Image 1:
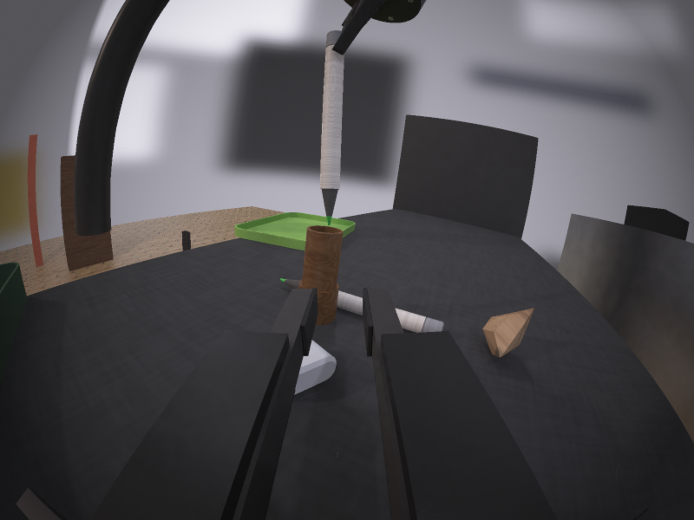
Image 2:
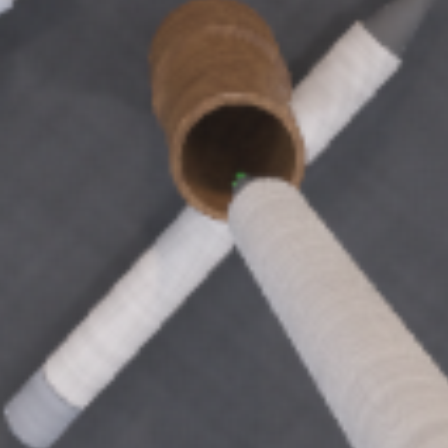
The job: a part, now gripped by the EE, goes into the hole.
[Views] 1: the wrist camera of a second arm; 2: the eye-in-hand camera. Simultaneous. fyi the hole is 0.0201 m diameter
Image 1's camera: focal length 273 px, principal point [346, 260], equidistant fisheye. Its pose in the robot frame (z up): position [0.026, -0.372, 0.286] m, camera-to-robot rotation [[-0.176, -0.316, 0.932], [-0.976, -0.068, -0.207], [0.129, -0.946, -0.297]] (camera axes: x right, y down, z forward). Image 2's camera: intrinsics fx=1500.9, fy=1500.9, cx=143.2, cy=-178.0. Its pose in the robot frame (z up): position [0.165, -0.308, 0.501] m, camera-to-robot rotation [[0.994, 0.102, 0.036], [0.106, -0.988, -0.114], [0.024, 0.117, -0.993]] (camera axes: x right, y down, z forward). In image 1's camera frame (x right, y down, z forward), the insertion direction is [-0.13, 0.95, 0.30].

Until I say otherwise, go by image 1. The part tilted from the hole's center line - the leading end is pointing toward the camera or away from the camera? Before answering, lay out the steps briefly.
If it were straight, the part would be seen about 80° from end-on
It's seen about 84° from end-on
Its rear end leans 84 - 80 = 4° away from the camera, so its leading end points toward the camera
Final answer: toward
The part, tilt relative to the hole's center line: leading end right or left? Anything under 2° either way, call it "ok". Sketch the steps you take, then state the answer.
Leading end at [329, 225]
50 mm back along its center line: [331, 147]
If it were straight, that would be at [338, 147]
The difference has a component of 7.7 px left
At about 1.6 px/mm, that's 7.7 / 1.6 = 4.8 mm
Its rear end leans asin(4.8 / 50) = 6° that way, so its leading end points right
Final answer: right
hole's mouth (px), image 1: [325, 229]
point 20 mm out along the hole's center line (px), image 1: [328, 198]
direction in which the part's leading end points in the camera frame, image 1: [-0.03, 0.97, 0.23]
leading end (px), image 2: [239, 177]
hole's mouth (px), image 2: [238, 159]
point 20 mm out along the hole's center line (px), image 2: [249, 201]
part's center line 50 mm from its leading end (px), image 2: [307, 277]
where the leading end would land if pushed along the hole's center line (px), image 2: [238, 171]
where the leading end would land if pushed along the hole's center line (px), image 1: [328, 229]
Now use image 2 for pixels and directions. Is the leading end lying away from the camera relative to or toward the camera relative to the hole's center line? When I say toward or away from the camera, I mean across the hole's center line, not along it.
away
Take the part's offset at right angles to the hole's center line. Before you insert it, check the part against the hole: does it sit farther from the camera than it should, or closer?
Farther
